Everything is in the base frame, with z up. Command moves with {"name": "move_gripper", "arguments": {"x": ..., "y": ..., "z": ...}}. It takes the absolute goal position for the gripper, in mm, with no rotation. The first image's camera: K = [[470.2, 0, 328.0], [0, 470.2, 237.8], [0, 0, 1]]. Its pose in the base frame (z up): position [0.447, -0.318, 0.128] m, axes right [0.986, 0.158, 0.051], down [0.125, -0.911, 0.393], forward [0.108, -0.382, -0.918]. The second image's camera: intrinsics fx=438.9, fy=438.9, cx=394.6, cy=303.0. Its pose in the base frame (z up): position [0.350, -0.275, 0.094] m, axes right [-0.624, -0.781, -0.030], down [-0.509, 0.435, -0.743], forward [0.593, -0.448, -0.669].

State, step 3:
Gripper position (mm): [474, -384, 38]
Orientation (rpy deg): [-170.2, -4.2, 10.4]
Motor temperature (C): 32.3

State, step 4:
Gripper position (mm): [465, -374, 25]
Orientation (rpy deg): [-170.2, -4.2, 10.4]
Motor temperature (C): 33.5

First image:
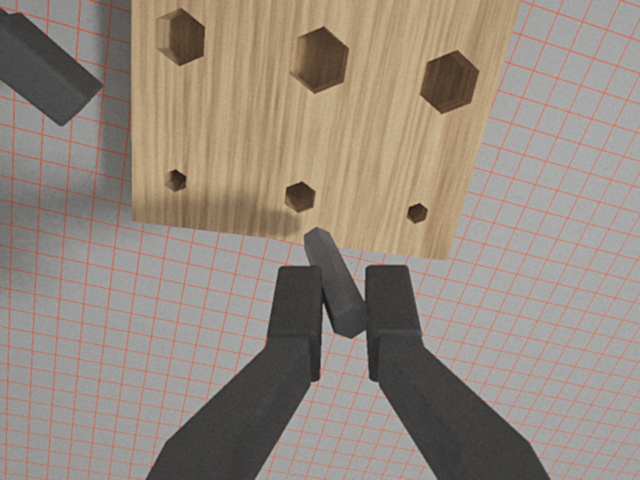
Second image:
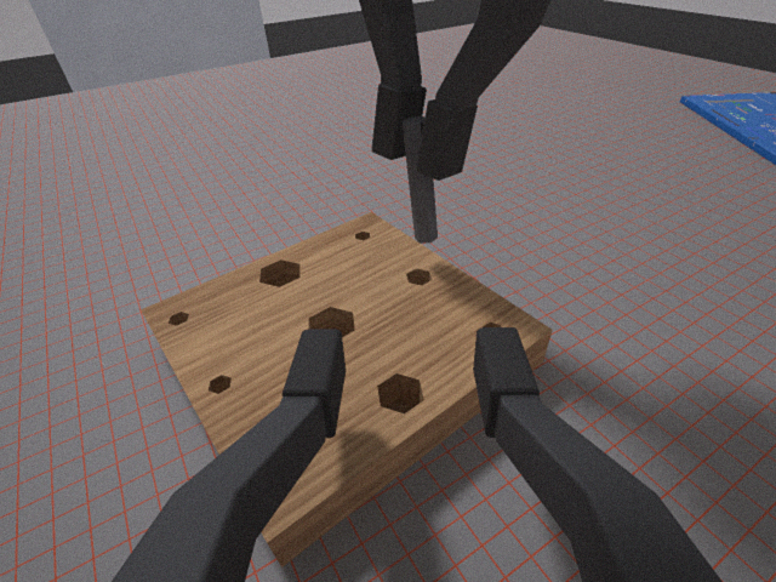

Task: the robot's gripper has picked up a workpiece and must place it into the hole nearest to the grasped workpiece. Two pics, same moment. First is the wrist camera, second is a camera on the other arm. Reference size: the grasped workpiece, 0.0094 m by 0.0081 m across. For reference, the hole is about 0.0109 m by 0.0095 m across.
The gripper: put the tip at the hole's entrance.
{"name": "move_gripper", "arguments": {"x": 458, "y": -365, "z": 15}}
